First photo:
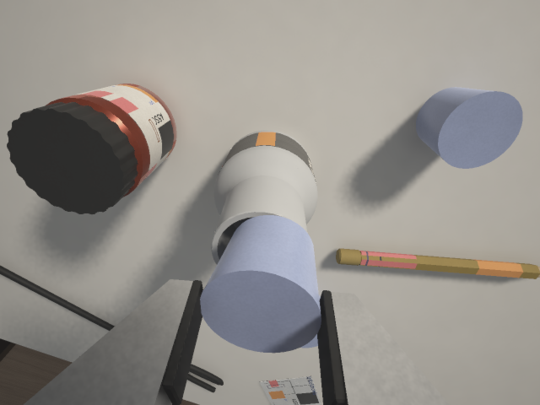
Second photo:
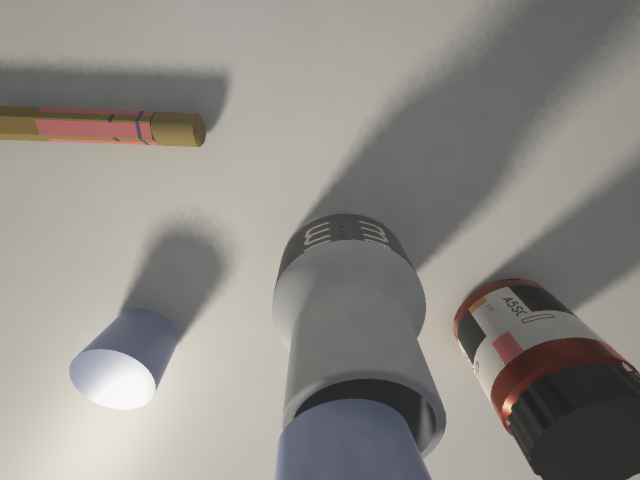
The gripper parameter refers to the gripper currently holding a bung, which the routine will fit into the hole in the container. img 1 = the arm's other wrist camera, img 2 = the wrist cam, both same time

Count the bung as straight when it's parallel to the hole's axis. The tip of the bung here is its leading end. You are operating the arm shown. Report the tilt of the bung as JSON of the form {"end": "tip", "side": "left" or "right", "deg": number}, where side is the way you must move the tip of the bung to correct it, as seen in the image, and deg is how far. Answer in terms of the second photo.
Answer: {"end": "tip", "side": "right", "deg": 6}

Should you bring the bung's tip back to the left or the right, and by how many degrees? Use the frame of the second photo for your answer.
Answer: The right, 6°

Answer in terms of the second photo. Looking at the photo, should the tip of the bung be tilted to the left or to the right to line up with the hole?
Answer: To the right.

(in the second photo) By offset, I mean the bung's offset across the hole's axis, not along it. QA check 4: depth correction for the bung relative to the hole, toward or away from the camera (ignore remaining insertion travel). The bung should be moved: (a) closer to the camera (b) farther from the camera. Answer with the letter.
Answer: a

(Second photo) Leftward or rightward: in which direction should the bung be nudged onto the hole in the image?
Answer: Rightward

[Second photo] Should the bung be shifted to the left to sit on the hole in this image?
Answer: No
